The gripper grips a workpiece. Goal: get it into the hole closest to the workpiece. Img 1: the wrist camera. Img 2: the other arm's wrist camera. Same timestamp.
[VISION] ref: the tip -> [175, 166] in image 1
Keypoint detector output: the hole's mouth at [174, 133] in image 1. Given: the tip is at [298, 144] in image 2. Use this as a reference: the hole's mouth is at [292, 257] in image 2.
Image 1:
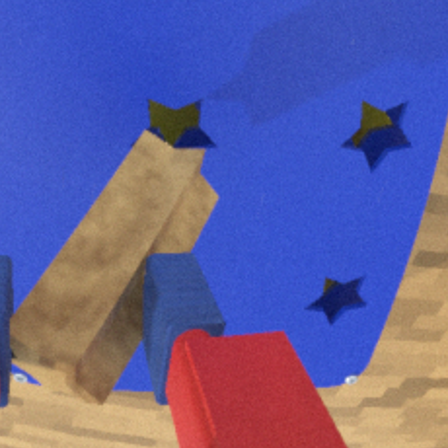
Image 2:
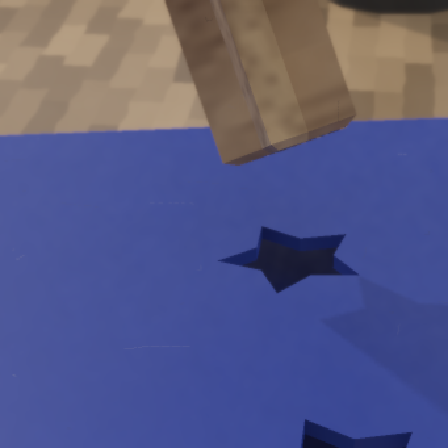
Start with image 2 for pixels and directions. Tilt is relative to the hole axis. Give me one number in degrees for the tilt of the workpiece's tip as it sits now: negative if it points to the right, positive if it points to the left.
-20°
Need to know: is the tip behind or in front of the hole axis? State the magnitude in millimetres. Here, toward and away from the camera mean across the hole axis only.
Behind, 1 mm
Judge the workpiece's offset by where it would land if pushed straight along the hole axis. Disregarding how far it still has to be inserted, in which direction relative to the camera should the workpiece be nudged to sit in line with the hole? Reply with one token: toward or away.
toward
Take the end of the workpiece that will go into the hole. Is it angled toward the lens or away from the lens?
Toward the lens
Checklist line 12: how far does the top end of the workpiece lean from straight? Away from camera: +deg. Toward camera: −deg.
24°
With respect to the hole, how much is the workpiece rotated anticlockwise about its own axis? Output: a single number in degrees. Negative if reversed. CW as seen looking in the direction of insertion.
-4
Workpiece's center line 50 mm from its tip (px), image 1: [66, 339]
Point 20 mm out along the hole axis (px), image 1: [178, 169]
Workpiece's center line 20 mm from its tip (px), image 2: [256, 25]
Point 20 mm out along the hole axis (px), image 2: [293, 147]
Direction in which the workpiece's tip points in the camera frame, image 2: [0.34, 0.93, 0.13]
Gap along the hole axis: 20 mm
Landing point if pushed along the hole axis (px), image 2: [297, 254]
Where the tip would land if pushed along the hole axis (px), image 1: [172, 130]
